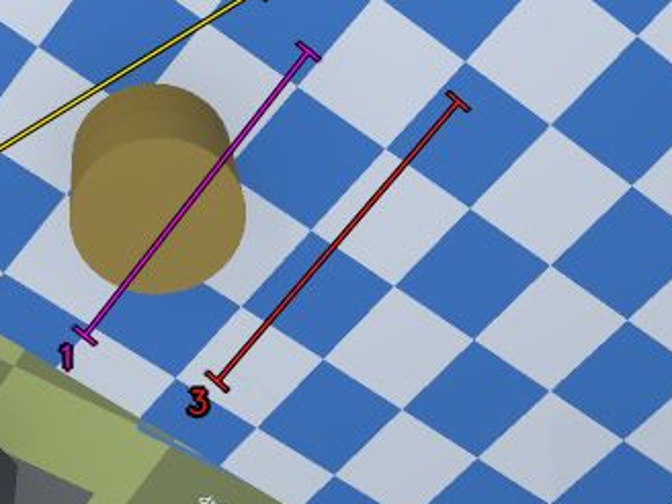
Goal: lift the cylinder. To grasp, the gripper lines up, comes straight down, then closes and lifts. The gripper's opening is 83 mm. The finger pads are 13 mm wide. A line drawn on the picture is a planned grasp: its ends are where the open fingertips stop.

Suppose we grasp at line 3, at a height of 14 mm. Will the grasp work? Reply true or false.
false
